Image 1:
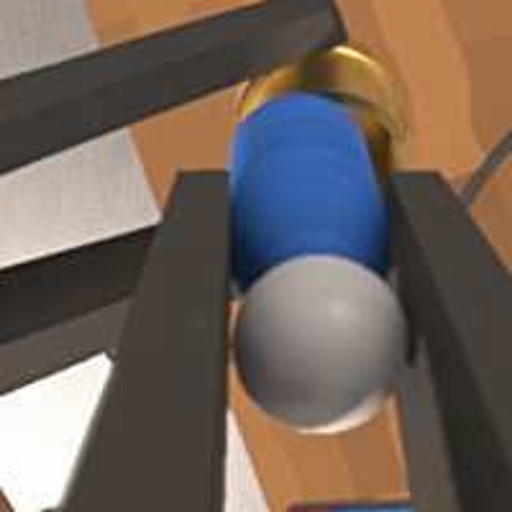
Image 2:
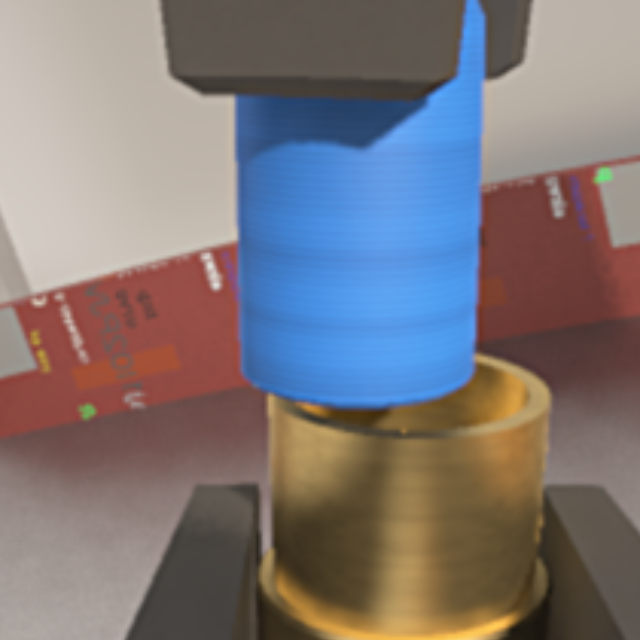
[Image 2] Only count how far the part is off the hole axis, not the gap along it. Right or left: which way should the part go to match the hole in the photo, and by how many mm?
Right, 4.1 mm
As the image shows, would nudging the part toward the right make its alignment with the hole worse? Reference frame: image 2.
No
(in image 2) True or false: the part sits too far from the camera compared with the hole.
False
